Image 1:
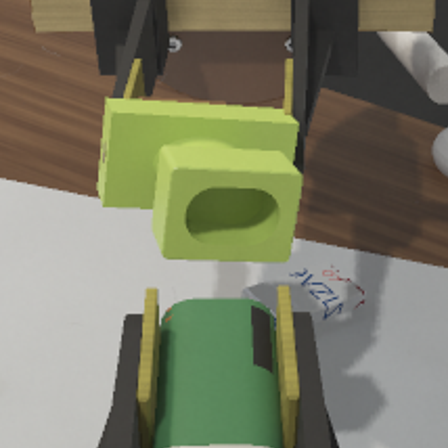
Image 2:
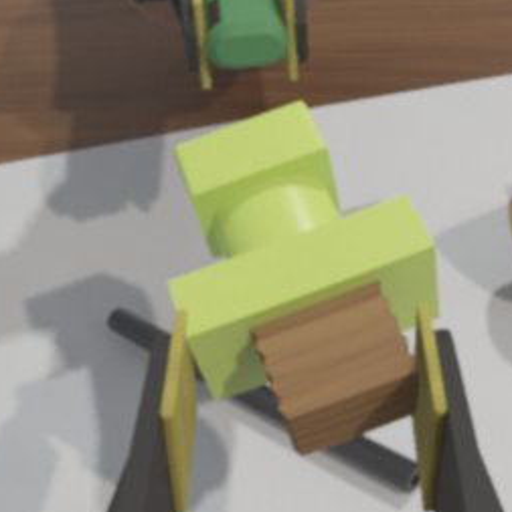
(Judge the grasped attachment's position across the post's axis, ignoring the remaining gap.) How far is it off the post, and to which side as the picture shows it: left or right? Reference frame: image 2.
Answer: 3.0 mm to the left
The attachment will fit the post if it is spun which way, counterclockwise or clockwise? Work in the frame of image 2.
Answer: clockwise
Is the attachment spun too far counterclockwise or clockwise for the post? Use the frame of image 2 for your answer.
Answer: Counterclockwise
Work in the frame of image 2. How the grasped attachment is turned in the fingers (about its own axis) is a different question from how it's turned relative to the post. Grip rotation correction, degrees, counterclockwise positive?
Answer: -8°
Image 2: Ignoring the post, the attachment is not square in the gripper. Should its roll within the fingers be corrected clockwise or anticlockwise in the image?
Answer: Clockwise
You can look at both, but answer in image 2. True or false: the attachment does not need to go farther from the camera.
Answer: True
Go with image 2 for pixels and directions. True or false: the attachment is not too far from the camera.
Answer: False
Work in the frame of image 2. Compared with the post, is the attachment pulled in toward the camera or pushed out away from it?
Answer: Pushed out
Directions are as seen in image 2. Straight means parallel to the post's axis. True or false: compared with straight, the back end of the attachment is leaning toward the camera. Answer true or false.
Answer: false
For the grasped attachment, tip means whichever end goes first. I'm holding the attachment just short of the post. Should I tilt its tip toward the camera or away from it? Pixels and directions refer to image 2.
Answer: Away from the camera.
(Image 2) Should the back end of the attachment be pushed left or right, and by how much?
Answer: Left, 11°
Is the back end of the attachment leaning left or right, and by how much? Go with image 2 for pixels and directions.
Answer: Right, 11°
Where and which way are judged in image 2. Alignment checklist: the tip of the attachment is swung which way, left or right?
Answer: left
